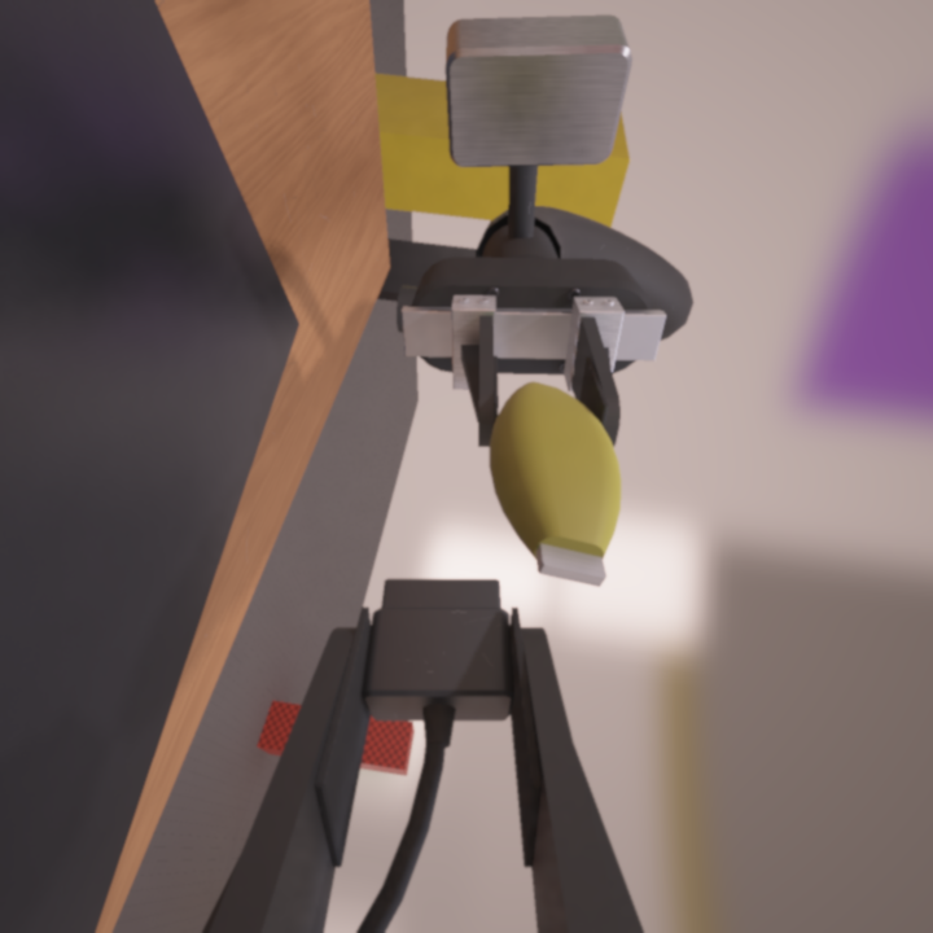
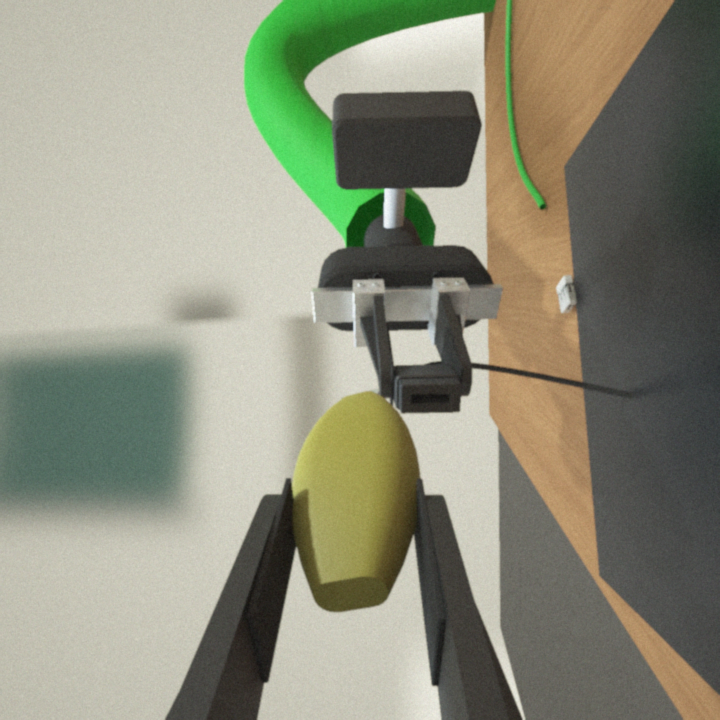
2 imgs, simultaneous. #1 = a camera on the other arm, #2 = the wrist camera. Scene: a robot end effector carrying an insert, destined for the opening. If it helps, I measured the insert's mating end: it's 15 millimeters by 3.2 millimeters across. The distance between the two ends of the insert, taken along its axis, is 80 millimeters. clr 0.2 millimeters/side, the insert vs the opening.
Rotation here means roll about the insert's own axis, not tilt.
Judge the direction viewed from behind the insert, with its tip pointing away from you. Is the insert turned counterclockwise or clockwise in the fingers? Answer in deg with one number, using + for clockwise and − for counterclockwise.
-16
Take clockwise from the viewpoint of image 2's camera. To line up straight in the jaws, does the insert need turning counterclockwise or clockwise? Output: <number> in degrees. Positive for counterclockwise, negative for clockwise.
-16
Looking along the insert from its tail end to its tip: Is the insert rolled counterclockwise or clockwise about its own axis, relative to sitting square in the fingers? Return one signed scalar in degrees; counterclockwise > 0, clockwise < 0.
16
